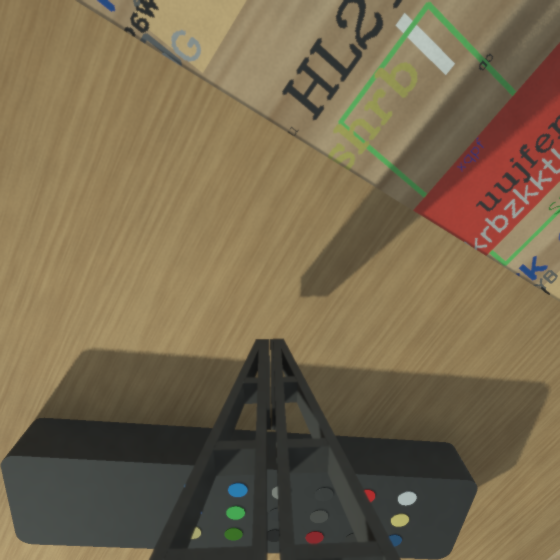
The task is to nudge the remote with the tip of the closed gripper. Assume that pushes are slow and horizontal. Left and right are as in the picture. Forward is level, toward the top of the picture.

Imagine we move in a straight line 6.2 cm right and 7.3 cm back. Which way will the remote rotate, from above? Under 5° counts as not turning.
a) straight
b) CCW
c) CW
c
